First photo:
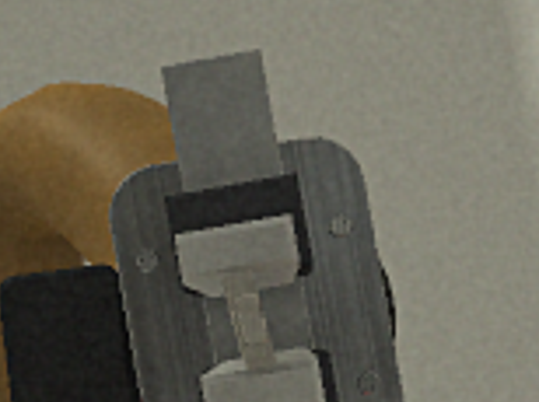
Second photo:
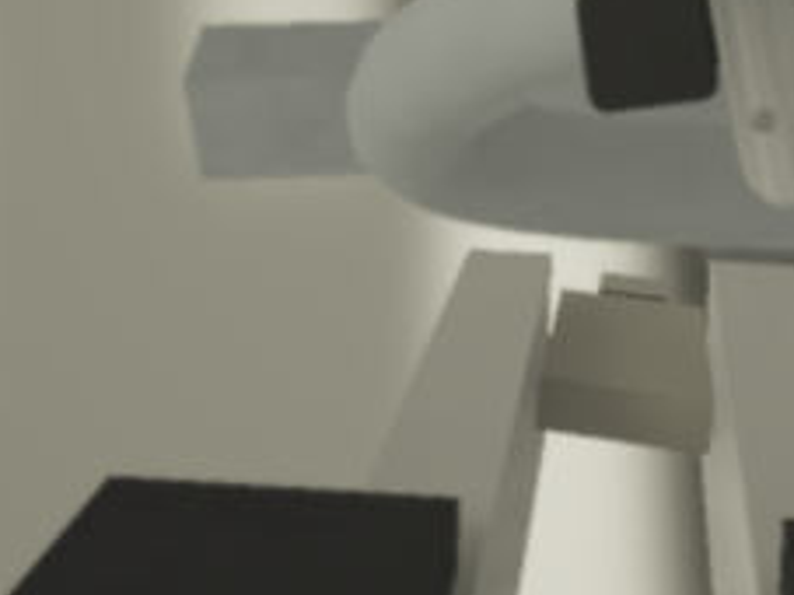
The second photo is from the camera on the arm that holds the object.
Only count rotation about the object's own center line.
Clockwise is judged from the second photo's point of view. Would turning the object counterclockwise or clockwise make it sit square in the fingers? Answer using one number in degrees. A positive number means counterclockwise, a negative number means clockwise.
4.9
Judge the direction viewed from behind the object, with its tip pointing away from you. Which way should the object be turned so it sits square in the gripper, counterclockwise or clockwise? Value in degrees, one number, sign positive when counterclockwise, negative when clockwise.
4.9
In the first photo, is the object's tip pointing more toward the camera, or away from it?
toward
